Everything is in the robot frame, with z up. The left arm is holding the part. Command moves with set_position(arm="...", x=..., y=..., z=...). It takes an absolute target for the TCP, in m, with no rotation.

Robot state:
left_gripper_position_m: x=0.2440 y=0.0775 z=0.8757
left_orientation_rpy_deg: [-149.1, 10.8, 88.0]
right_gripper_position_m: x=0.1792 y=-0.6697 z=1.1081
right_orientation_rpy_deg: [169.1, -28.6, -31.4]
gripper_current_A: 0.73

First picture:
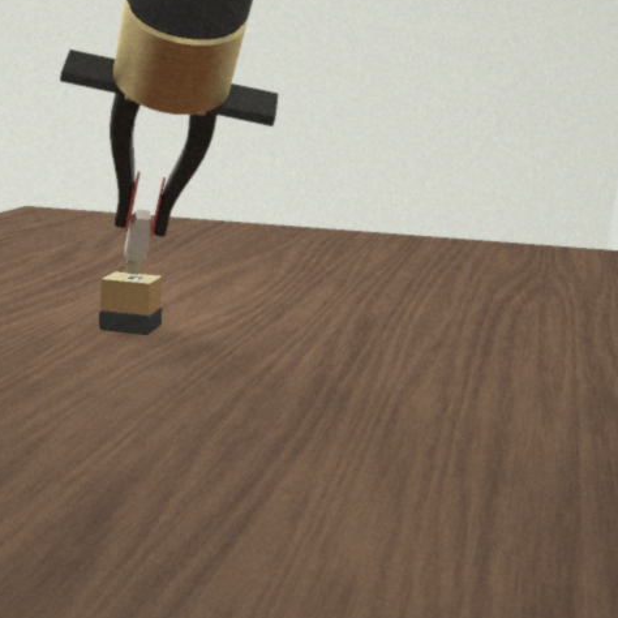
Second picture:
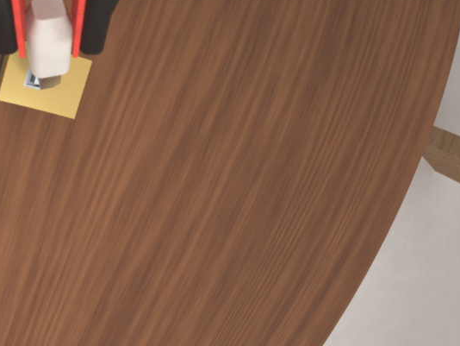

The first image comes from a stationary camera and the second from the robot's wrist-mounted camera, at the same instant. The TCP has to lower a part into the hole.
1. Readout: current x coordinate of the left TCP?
0.2440 m
